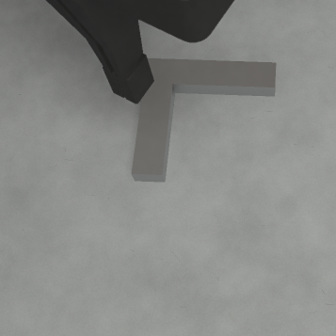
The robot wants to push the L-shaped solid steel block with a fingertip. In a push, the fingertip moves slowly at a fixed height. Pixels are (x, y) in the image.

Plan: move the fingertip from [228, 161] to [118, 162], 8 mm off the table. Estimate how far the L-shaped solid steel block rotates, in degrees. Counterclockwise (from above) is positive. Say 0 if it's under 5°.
-29

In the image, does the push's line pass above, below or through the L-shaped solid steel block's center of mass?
Below it

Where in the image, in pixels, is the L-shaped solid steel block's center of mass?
[187, 100]

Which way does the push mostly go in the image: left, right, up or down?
left
